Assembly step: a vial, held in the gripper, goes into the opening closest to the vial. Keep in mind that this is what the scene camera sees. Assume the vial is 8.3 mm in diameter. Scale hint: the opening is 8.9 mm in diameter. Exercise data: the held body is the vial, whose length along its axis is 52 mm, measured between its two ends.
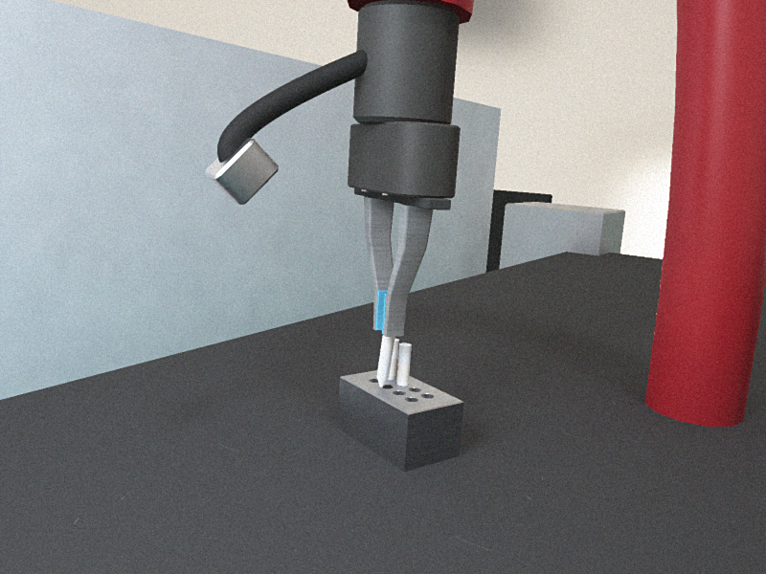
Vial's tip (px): (381, 386)
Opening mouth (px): (386, 386)
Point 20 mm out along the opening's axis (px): (388, 358)
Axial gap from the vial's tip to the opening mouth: 0.3 mm
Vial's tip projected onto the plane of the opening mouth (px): (381, 387)
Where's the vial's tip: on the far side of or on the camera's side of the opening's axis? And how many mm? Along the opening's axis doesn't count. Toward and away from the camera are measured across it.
1.9 mm to the camera's side
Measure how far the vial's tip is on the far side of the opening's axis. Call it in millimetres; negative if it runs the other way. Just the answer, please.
-1.9
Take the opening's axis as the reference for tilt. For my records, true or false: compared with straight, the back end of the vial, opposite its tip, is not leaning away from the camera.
True
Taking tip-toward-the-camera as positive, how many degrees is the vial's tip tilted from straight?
-4.9 degrees
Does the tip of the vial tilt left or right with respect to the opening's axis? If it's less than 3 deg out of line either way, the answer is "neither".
Left
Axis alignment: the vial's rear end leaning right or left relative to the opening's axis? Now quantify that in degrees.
4.4 deg right
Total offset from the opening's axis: 4.2 mm
